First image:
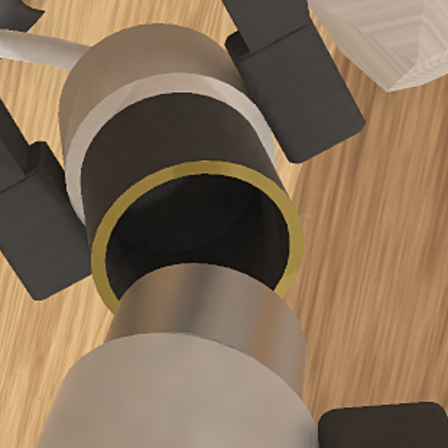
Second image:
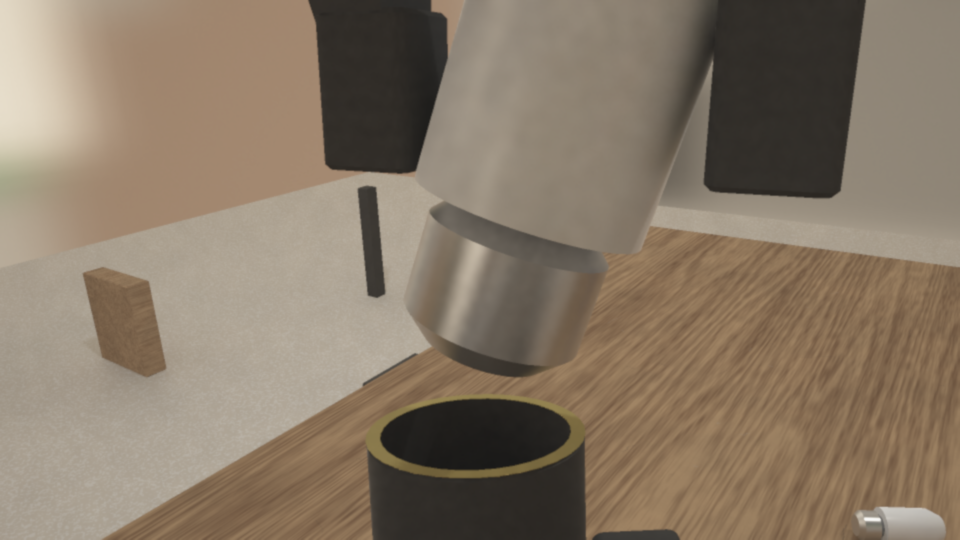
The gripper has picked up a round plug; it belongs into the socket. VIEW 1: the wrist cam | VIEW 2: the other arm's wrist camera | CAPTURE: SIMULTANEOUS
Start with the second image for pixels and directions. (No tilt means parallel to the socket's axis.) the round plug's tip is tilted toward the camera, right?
no
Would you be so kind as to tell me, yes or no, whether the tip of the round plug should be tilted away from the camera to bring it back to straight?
No
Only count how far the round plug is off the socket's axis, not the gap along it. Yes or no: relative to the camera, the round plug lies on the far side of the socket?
Yes
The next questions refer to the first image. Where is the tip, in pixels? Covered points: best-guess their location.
[212, 324]
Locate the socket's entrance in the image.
[198, 255]
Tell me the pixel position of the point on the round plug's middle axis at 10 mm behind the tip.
[193, 404]
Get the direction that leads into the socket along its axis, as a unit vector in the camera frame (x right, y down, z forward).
[-0.11, -0.40, 0.91]
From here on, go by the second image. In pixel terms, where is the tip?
[483, 346]
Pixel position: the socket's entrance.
[475, 430]
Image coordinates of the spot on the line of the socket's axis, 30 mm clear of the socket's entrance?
[463, 109]
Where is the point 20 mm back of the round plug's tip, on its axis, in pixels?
[548, 146]
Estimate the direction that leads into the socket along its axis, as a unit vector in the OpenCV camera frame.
[0.04, 0.99, 0.15]
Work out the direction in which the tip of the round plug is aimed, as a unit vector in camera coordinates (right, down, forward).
[-0.29, 0.92, 0.26]
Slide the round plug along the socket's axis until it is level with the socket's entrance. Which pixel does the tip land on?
[486, 422]
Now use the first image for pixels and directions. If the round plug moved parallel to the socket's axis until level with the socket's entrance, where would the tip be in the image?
[197, 274]
